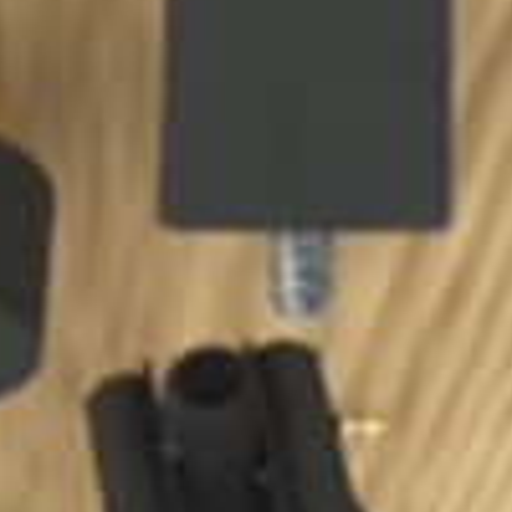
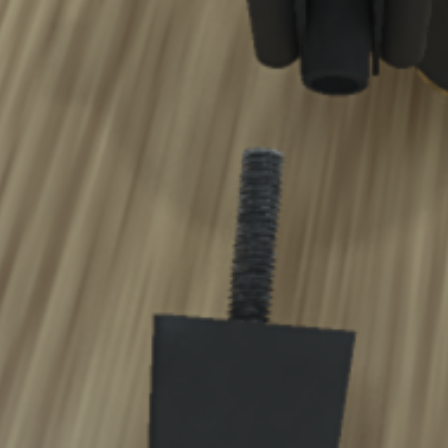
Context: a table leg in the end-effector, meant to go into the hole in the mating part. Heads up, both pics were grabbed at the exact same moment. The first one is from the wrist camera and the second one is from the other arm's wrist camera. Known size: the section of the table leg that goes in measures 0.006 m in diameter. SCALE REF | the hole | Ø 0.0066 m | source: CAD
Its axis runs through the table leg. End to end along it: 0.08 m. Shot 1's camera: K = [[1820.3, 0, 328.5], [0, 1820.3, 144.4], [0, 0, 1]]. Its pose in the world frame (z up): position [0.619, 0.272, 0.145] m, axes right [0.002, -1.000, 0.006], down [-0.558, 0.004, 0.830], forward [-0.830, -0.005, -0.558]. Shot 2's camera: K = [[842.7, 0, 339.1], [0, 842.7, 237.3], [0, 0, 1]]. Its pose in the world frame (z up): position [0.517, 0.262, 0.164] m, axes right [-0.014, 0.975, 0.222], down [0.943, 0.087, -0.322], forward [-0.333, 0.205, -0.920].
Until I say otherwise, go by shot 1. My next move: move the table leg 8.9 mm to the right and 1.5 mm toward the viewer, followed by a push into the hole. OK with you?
Not yet. That move goes the wrong way. Move the table leg 8.9 mm to the left and 1.5 mm toward the viewer. Then slide it straight in.
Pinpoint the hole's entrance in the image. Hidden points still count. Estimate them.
(211, 379)
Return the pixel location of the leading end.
(301, 298)
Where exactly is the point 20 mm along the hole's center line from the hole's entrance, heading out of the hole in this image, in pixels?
(200, 248)
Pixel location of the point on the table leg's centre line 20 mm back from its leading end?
(304, 152)
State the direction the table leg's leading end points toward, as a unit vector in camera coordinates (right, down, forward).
[-0.02, 0.69, 0.73]
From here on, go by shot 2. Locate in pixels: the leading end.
(263, 153)
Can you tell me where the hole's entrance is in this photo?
(335, 85)
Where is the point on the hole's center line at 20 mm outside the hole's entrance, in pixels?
(327, 229)
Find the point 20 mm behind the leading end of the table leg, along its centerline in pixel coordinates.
(250, 301)
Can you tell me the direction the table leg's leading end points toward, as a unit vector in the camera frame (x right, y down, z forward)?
[0.07, -0.98, 0.18]
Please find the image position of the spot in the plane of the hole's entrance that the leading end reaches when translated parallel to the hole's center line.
(268, 82)
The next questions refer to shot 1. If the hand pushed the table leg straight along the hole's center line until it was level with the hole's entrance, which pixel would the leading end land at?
(302, 362)
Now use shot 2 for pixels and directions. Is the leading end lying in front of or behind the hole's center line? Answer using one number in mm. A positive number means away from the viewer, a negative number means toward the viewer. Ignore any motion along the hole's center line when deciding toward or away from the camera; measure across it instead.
0.7
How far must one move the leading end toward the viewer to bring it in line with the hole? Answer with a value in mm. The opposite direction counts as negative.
0.7
